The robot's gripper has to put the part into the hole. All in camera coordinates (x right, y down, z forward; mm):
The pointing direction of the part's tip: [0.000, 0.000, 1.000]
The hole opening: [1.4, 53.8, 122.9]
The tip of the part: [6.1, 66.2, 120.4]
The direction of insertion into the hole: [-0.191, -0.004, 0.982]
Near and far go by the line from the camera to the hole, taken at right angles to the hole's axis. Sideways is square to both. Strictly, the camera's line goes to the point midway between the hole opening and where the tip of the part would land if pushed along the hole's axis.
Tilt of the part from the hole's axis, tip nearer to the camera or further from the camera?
Further

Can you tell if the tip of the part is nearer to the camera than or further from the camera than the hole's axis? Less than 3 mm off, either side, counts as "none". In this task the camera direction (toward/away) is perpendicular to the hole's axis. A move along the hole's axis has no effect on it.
Further

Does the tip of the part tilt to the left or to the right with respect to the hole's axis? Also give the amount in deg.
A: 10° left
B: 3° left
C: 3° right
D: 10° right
D
